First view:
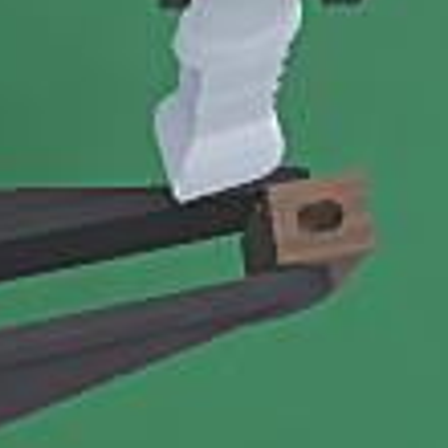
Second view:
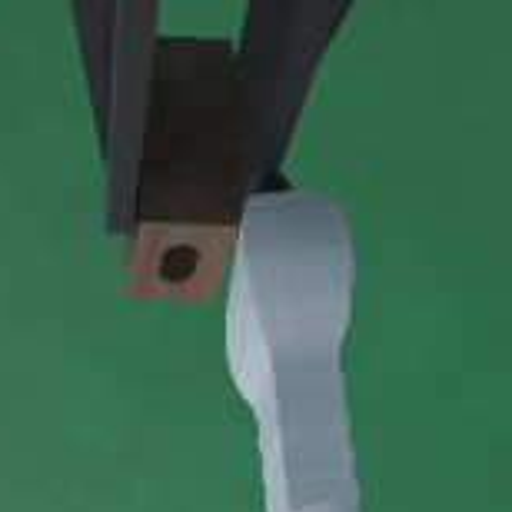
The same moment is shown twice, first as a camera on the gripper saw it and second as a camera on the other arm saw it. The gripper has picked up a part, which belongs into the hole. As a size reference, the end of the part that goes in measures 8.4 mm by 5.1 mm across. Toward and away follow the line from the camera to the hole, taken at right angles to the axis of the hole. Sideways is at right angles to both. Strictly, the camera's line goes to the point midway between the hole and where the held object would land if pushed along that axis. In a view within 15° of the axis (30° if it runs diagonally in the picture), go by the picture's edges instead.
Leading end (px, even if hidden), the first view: (210, 181)
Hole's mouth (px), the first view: (320, 216)
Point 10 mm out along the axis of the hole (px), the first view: (333, 196)
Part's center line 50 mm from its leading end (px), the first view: (238, 22)
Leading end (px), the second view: (270, 186)
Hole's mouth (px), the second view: (178, 264)
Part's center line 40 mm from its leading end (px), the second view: (306, 473)
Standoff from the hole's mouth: 2.0 mm
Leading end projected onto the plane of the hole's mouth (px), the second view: (270, 171)
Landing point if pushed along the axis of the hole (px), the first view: (208, 185)
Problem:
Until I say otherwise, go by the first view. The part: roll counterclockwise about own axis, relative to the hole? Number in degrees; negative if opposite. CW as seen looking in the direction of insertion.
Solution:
6.1
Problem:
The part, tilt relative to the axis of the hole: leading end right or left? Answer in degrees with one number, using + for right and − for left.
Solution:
5.0
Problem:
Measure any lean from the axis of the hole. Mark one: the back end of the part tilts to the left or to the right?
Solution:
left
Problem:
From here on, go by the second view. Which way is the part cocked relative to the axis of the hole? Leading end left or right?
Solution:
Left
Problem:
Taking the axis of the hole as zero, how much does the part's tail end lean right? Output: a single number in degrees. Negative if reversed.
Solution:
4.4
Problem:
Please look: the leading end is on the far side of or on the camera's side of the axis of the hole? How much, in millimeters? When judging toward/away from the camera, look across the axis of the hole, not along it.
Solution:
Camera's side, 16.5 mm
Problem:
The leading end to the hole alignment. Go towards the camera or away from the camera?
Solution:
Away
